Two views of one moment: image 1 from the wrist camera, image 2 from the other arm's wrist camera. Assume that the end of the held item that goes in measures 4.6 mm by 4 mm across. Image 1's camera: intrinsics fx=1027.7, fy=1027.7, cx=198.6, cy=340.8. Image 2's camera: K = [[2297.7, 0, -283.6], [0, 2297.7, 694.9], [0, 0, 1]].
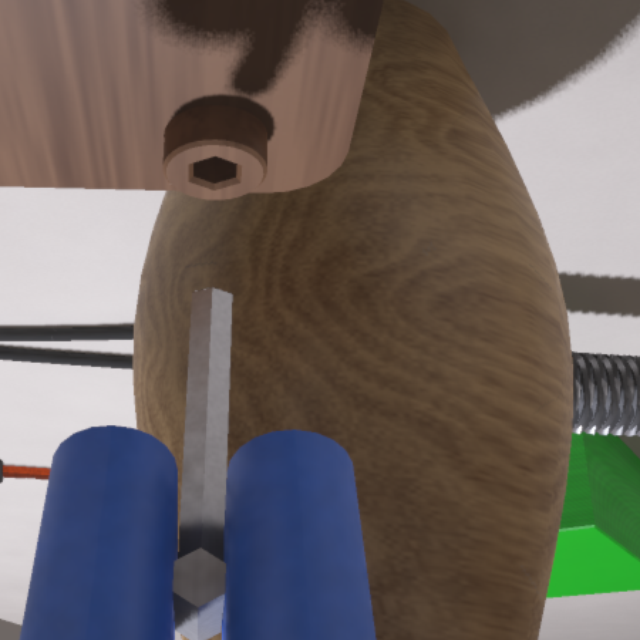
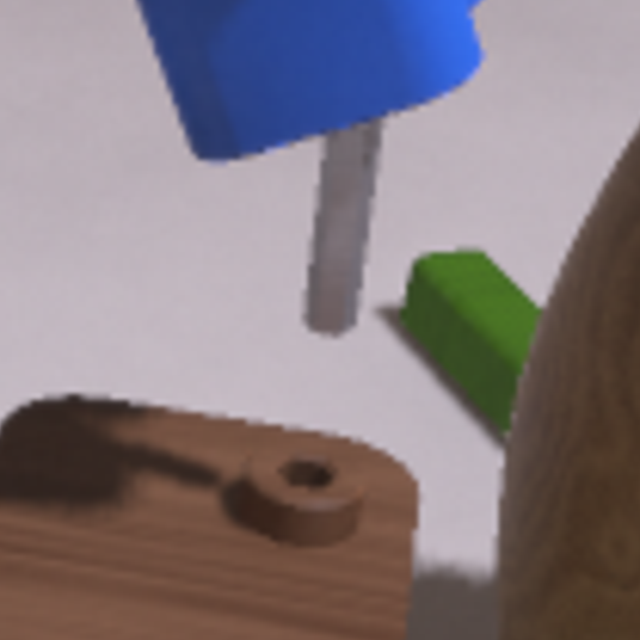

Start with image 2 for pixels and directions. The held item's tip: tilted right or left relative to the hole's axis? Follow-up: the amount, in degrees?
4° right

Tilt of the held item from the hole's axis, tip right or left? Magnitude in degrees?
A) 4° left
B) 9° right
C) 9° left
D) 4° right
D

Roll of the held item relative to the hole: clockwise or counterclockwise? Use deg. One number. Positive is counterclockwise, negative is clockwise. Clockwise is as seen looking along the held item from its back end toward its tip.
0
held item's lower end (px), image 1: [212, 297]
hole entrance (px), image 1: [214, 173]
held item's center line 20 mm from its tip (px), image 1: [204, 485]
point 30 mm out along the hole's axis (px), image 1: [209, 439]
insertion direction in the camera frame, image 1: [0.02, -0.91, 0.41]
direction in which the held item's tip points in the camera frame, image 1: [0.04, -0.88, 0.47]
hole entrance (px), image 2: [306, 470]
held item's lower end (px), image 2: [329, 326]
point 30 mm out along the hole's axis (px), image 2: [367, 171]
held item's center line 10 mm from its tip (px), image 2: [341, 223]
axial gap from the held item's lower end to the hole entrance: 15 mm
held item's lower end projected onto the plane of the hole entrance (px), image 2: [300, 469]
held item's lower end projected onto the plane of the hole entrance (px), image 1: [214, 170]

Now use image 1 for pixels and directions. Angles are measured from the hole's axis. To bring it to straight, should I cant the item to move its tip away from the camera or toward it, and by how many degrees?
Tip toward the camera, 4°

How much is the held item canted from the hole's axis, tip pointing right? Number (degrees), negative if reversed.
1
